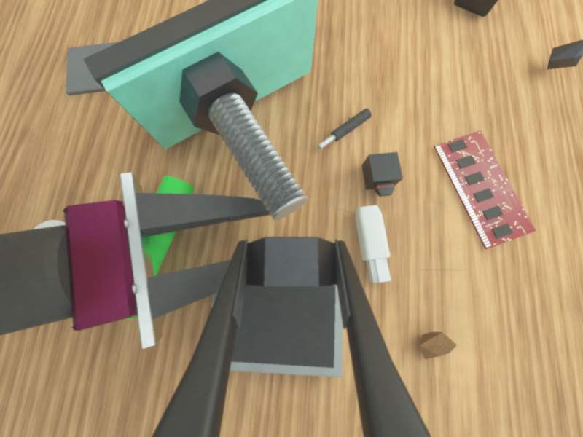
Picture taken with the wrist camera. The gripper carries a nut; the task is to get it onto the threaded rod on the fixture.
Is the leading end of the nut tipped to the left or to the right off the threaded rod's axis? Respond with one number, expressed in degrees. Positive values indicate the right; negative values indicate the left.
32
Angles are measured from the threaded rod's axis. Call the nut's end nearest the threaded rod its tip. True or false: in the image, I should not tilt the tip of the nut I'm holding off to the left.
False
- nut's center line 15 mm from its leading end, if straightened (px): (307, 268)
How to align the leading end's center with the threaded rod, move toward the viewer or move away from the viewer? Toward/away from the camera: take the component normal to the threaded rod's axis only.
away
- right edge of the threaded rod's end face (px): (307, 199)
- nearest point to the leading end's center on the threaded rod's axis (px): (307, 235)
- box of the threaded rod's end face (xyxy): [274, 198, 307, 220]
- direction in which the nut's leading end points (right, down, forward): [0.00, -0.97, 0.23]
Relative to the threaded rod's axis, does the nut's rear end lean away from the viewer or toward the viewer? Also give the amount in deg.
5 degrees toward
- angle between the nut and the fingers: 33 degrees
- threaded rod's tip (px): (290, 209)
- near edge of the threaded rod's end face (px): (289, 205)
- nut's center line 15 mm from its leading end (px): (291, 273)
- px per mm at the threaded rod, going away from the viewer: 0.4
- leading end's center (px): (291, 242)
